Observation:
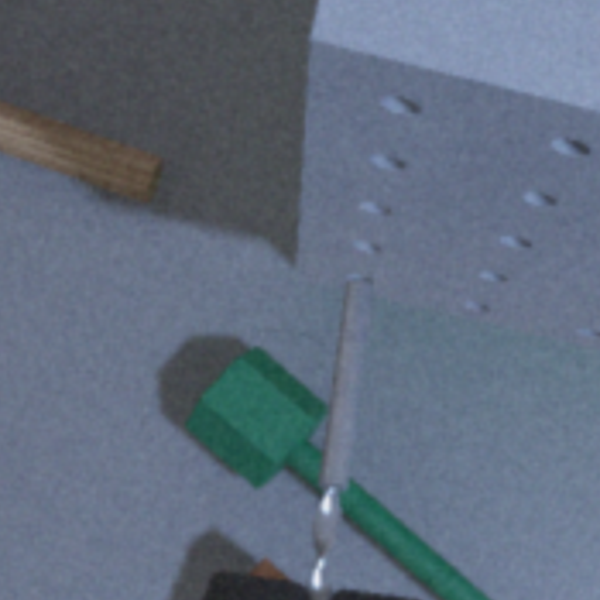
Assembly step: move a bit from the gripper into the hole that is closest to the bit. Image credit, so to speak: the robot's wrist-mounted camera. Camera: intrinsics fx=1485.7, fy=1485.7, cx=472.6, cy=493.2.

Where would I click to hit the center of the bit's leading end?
[360, 283]
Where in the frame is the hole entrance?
[387, 162]
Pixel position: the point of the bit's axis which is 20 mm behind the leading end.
[336, 457]
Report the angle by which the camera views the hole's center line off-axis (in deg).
71
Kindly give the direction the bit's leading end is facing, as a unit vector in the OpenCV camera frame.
[0.11, -0.97, 0.22]
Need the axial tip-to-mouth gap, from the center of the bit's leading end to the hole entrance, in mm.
13.1
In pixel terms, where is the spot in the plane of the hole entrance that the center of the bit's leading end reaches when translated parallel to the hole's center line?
[384, 171]
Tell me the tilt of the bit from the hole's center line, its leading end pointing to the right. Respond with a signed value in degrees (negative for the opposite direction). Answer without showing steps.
-4
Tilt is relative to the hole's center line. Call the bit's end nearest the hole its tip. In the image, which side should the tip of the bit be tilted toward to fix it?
Right
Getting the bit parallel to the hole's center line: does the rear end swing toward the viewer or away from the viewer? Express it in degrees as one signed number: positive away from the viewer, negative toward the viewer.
6
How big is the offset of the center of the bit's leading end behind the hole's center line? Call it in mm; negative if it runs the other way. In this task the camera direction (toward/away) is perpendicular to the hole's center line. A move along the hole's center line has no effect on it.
3.2
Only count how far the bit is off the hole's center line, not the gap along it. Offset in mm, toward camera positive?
-3.2 mm
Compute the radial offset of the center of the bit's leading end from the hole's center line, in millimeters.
3.2
